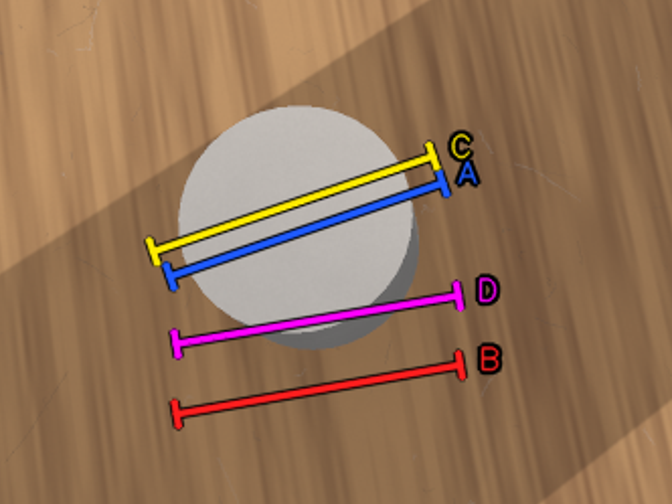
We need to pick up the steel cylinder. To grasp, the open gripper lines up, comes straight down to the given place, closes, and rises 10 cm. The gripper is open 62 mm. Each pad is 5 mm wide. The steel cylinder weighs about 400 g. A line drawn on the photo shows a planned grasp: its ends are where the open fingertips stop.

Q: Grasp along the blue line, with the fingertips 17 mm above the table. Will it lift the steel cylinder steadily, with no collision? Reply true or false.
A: true
